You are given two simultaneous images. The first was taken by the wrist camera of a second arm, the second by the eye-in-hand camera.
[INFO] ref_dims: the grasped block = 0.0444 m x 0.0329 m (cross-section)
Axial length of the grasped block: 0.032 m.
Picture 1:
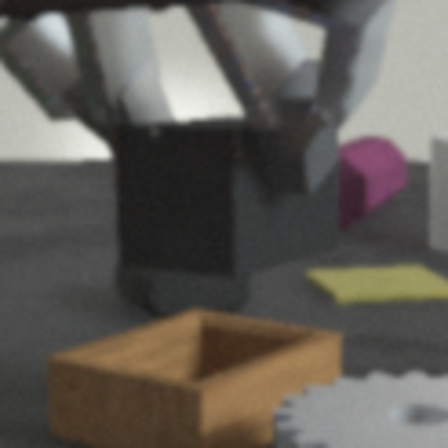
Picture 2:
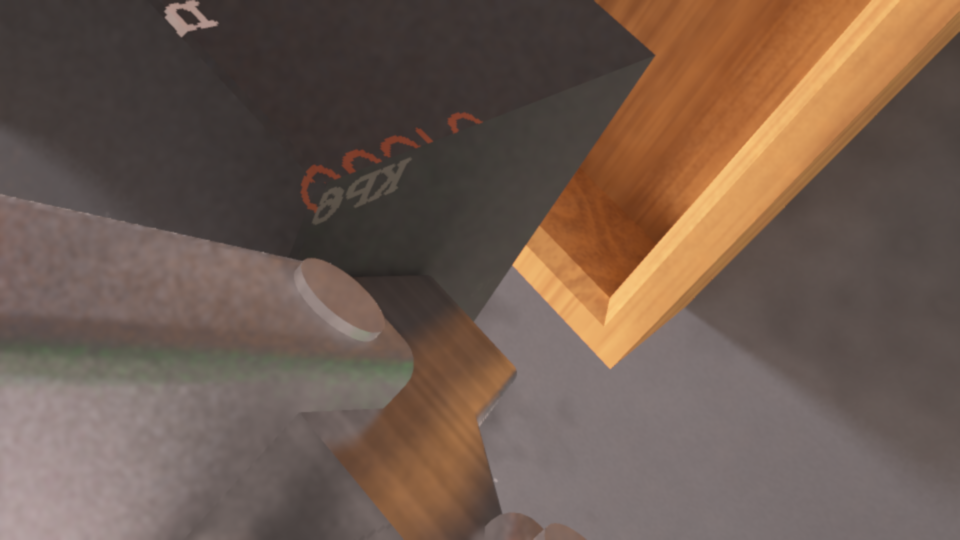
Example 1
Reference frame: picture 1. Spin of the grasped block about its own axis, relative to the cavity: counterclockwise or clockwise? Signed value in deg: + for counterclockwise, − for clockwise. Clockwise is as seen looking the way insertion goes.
1
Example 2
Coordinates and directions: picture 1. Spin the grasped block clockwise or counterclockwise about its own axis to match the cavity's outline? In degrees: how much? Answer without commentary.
Clockwise, 1 degree
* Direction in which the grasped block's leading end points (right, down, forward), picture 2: [0.63, -0.36, 0.69]
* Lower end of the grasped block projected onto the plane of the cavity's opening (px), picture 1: (233, 341)
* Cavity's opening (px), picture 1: (198, 344)
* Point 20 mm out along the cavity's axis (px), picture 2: (474, 103)
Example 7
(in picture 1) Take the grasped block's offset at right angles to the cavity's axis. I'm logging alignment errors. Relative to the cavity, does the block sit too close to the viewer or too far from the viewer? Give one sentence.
It sits too far from the viewer.
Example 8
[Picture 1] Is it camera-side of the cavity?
No.
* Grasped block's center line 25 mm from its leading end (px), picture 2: (170, 212)
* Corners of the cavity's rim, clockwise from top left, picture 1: (82, 355), (200, 317), (308, 334), (196, 378)
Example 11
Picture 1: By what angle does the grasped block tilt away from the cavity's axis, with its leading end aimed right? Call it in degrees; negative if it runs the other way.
0
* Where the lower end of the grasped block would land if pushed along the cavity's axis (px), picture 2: (533, 83)
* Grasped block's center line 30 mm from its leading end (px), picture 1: (229, 128)
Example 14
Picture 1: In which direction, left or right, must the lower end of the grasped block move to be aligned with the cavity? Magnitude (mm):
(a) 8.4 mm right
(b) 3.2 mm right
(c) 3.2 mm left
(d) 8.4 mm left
d
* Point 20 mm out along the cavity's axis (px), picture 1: (196, 261)
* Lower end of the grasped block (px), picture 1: (232, 256)
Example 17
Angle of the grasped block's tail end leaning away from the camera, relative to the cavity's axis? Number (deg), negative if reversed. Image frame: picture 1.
0
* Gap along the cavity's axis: 20.6 mm
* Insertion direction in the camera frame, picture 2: [0.63, -0.36, 0.69]
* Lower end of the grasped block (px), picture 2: (403, 128)
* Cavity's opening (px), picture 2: (597, 60)
